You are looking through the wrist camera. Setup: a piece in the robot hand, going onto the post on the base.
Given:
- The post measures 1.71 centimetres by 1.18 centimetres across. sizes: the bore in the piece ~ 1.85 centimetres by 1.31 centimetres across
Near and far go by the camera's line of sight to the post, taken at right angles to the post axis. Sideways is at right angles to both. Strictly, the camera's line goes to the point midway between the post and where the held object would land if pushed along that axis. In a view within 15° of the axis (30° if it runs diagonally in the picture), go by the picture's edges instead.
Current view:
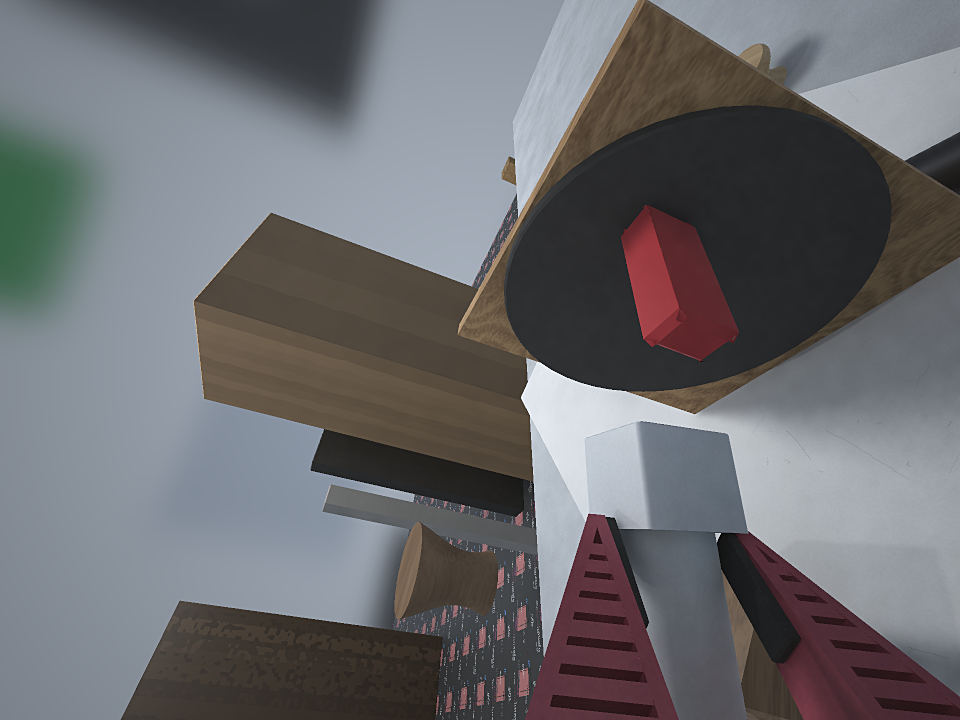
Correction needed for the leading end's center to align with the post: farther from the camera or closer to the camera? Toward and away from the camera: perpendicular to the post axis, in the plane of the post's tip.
Closer
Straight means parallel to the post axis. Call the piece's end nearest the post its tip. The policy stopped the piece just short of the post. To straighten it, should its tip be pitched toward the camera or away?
Its tip should be pitched away from the camera.
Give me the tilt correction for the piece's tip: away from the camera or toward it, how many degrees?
Away from the camera, 16°
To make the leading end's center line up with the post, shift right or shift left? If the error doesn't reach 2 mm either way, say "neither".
Right
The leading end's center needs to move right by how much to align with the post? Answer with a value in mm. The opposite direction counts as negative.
14
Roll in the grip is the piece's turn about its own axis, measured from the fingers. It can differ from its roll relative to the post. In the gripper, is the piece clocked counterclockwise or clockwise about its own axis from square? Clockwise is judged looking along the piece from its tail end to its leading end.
Clockwise
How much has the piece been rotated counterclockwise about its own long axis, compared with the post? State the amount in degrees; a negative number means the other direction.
0
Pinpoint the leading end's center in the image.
[652, 436]
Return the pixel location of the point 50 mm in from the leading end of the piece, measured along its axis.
[683, 670]
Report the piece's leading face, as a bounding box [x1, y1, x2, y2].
[581, 420, 731, 448]
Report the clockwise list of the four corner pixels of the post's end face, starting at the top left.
[646, 345], [681, 315], [739, 339], [701, 365]
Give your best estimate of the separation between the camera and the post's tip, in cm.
10.7 cm
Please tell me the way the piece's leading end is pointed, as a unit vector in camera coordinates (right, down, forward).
[0.03, -0.92, 0.38]
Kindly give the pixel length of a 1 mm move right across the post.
4.9
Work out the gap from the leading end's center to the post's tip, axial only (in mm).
12 mm
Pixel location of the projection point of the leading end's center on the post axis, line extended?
[705, 383]
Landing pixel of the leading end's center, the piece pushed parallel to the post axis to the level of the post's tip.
[645, 398]
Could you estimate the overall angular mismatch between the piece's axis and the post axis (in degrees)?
16°
